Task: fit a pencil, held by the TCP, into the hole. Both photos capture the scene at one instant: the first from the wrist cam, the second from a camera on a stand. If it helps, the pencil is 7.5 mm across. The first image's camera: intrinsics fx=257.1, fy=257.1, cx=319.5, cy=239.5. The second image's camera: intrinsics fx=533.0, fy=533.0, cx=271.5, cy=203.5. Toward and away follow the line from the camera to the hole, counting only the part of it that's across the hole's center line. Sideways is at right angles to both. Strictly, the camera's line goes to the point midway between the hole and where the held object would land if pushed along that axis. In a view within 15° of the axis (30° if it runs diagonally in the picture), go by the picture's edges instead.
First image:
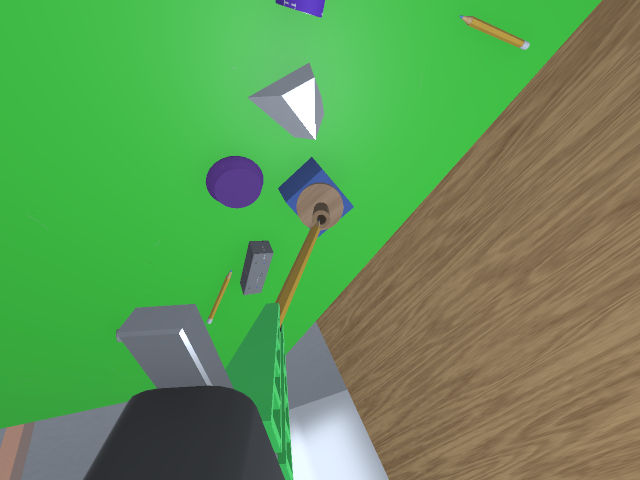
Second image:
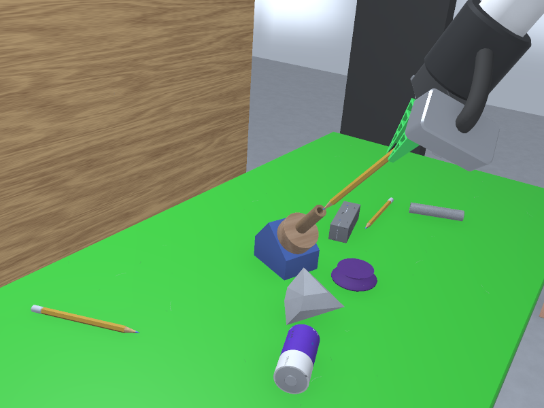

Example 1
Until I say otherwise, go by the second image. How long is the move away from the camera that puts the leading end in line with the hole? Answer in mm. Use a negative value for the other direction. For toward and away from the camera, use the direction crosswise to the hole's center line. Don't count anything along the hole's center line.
-0.6
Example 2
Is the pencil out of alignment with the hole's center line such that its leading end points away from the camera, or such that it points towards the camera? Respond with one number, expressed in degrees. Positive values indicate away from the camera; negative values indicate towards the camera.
-20
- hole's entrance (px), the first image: (321, 219)
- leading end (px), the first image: (319, 220)
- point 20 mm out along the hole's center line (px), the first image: (321, 224)
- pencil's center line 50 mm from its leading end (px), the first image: (303, 255)
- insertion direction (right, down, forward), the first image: [0.01, -0.28, 0.96]
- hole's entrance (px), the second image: (320, 210)
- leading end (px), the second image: (322, 209)
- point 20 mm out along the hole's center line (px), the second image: (329, 202)
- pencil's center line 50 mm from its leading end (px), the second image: (354, 184)
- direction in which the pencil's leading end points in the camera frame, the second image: [-0.63, 0.56, 0.54]
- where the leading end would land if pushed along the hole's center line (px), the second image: (321, 211)
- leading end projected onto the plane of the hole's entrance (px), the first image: (319, 219)
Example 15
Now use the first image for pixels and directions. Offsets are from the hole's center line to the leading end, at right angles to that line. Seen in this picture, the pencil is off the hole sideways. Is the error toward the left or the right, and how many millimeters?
Toward the left, 1.3 mm
